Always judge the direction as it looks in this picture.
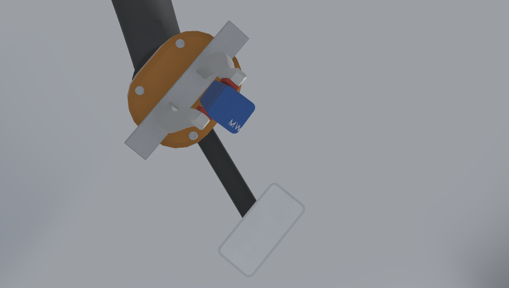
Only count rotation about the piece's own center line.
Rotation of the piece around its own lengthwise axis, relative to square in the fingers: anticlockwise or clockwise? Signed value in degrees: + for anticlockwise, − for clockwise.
4.1
